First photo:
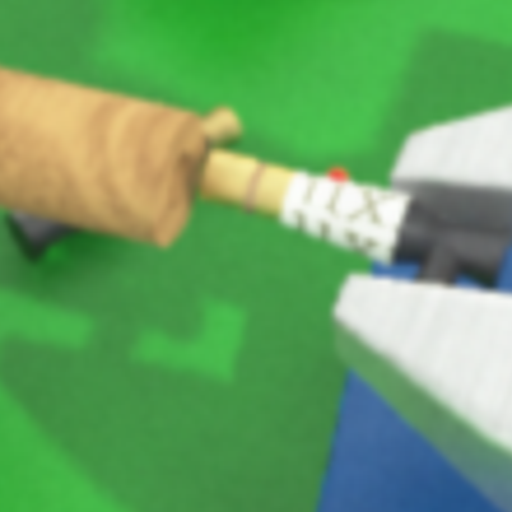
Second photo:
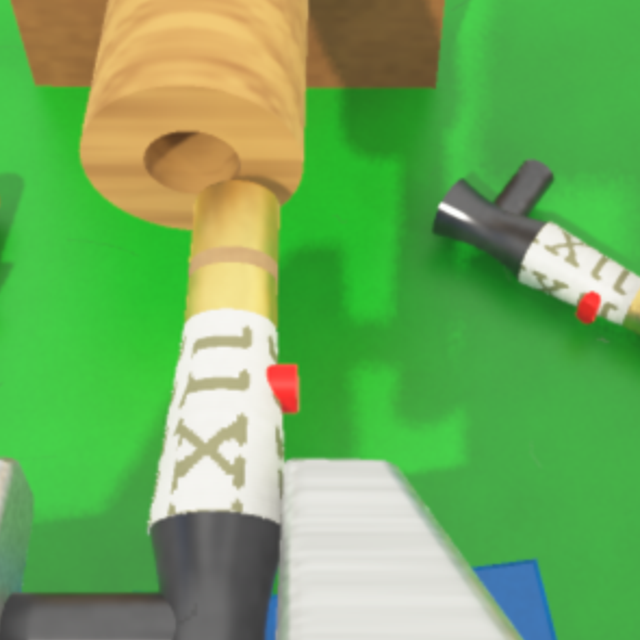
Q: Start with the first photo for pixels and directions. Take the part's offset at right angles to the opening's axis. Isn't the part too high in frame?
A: Yes

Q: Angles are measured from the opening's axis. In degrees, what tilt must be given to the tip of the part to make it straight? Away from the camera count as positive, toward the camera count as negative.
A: +4.3°

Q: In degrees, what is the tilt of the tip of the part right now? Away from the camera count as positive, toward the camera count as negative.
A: -4.3°

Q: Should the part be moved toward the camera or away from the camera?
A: toward the camera

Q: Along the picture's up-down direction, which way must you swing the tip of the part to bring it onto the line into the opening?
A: Downward

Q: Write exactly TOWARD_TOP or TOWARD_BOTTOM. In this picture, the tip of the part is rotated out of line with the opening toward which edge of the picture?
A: TOWARD_TOP
